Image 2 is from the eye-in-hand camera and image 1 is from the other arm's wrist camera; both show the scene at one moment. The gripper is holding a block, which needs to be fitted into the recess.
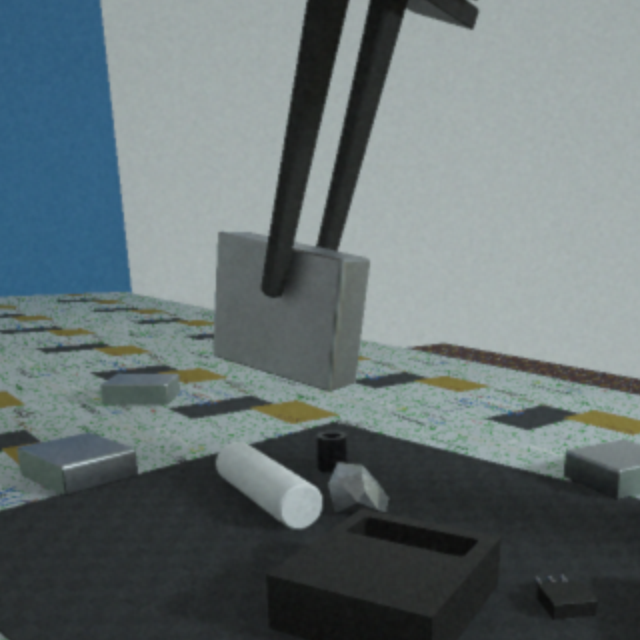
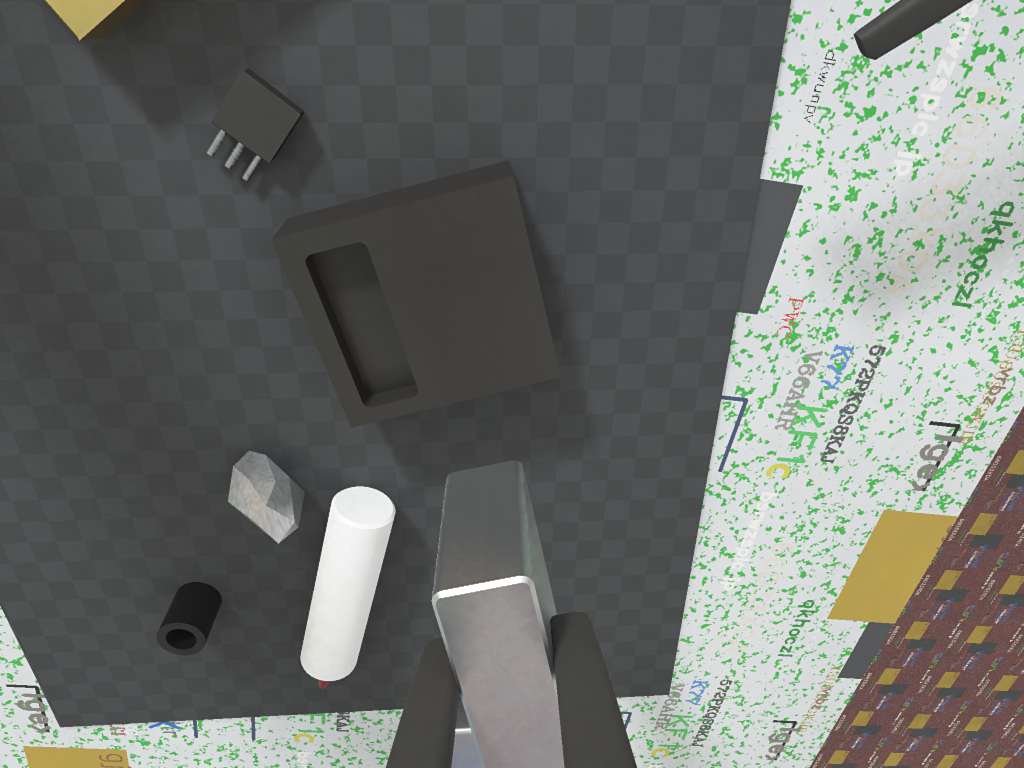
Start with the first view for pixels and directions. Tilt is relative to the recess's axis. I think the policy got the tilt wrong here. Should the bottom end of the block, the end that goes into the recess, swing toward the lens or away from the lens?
toward
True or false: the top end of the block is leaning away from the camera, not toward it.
False
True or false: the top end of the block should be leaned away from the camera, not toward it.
True
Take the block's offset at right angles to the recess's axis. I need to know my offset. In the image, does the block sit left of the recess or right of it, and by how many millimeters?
Left of it, 43.2 mm
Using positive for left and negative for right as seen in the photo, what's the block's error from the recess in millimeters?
+43.2 mm
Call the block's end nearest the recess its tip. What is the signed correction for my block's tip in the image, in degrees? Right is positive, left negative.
7°
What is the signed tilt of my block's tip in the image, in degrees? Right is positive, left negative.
-7°
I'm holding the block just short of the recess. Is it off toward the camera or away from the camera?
It's off toward the camera.
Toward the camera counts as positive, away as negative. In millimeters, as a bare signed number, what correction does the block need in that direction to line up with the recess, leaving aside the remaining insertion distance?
-7.0
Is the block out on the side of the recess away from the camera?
No
